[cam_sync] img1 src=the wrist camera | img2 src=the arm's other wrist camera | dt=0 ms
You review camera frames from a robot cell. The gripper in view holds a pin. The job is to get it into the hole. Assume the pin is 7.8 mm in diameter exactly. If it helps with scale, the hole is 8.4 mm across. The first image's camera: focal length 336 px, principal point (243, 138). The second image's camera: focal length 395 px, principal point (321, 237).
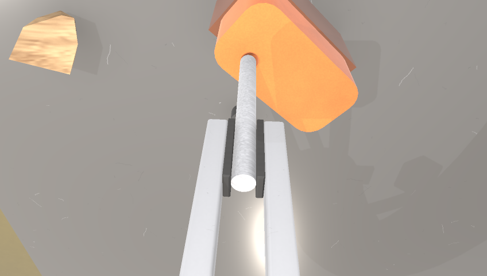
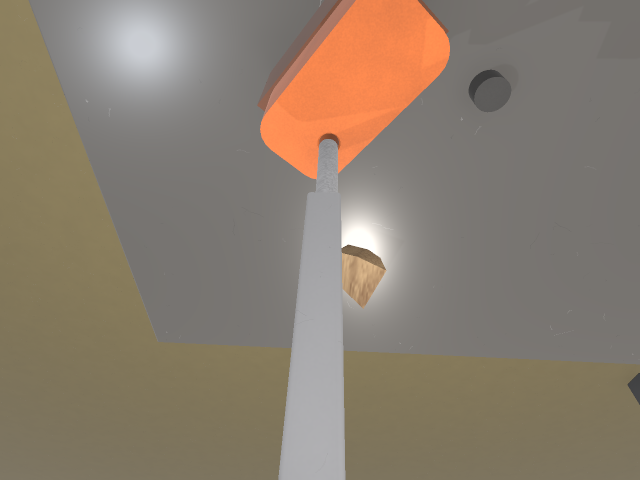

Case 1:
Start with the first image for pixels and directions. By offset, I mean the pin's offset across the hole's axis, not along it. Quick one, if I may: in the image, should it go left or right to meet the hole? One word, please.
right
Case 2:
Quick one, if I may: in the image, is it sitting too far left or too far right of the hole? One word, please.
left
